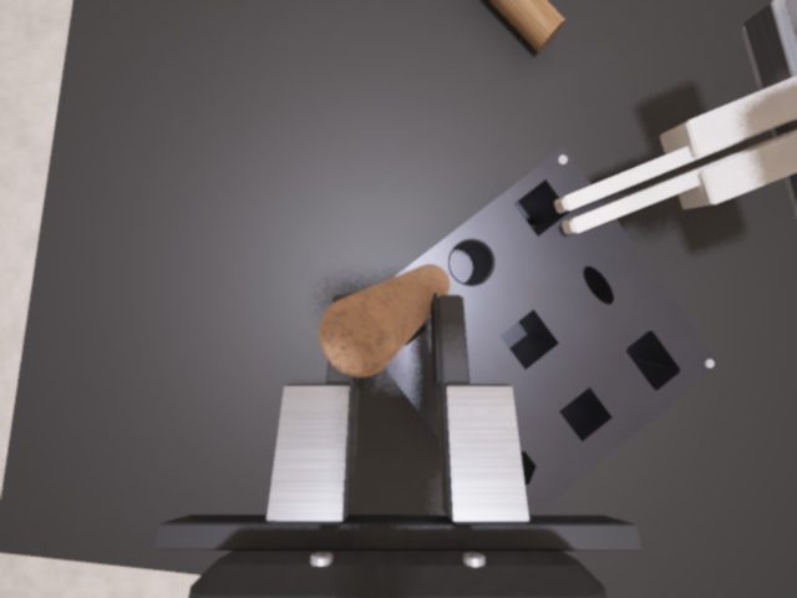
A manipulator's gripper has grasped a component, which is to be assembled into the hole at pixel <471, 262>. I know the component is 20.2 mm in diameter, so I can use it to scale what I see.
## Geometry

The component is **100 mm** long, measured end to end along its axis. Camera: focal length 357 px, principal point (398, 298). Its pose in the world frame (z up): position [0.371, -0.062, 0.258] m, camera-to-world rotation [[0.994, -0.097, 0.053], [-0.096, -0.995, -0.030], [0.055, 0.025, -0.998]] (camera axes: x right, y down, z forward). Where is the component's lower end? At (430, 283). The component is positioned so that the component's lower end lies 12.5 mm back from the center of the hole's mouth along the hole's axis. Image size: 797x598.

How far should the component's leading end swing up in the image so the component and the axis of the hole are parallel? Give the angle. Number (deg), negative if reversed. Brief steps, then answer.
Leading end at (430, 283)
50 mm back along its center line: (405, 301)
If it were straight, that would be at (450, 281)
The difference has a component of 20.7 px down in the image
At about 2.73 px/mm, that's 20.7 / 2.73 = 7.6 mm
Its back end leans asin(7.6 / 50) = 9° that way, so its leading end points up in the image
Final answer: -9
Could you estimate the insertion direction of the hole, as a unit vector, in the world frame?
[0.00, 0.00, -1.00]
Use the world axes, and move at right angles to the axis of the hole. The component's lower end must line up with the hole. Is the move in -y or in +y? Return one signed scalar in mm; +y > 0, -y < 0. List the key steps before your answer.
Move right ≈ 24.1 mm, along [1.00, -0.10, 0.00]
Move down in the image ≈ -11.6 mm, along [-0.10, -1.00, 0.00]
y: 24.1 × -0.1 + -11.6 × -1.0 = 9.2 mm
Final answer: 9.2
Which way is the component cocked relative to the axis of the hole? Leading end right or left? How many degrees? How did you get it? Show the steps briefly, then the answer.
Leading end at (430, 283)
50 mm back along its center line: (405, 301)
If it were straight, that would be at (450, 281)
The difference has a component of 43.6 px left
At about 2.71 px/mm, that's 43.6 / 2.71 = 16.1 mm
Its back end leans asin(16.1 / 50) = 19° that way, so its leading end points right
Final answer: right, 19 deg
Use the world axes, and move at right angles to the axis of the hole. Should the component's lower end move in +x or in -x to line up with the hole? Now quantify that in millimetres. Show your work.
Move right ≈ 24.1 mm, along [1.00, -0.10, 0.00]
Move down in the image ≈ -11.6 mm, along [-0.10, -1.00, 0.00]
x: 24.1 × 1.0 + -11.6 × -0.1 = 25.3 mm
Final answer: +x, 25.3 mm
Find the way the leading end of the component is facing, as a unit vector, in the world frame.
[0.33, 0.12, -0.93]
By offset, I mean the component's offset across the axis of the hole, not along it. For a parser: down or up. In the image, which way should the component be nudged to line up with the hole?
up
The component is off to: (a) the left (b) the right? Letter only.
a
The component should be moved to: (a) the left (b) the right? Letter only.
b
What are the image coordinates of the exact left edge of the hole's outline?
(450, 262)
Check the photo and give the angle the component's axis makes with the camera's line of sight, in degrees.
13 deg
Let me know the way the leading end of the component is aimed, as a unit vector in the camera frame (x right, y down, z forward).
[0.27, -0.18, 0.95]
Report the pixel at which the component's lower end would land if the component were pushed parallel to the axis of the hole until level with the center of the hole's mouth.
(427, 284)
